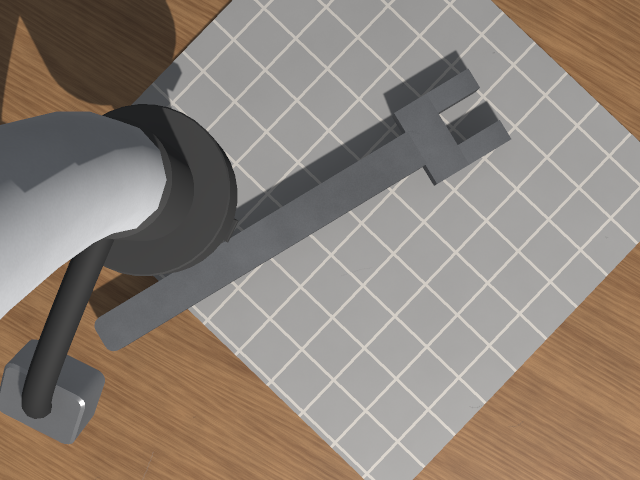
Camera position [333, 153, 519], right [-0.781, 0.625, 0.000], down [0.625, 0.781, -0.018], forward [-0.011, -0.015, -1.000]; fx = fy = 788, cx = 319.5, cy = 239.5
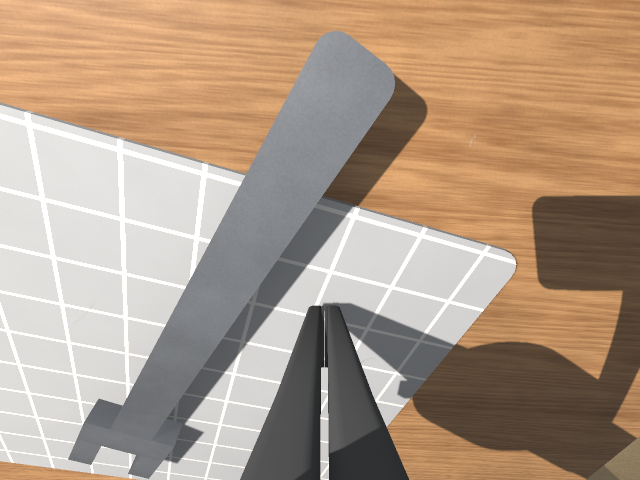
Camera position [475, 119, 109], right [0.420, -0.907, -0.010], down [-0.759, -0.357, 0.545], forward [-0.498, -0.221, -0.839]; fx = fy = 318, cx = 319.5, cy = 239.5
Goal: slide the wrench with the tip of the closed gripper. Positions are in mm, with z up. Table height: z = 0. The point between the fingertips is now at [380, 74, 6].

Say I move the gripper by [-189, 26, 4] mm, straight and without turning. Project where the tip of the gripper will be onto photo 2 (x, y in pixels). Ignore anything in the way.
[179, 471]

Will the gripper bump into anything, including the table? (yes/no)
no

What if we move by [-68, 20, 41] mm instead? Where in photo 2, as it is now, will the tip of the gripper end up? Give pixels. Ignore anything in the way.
[216, 463]
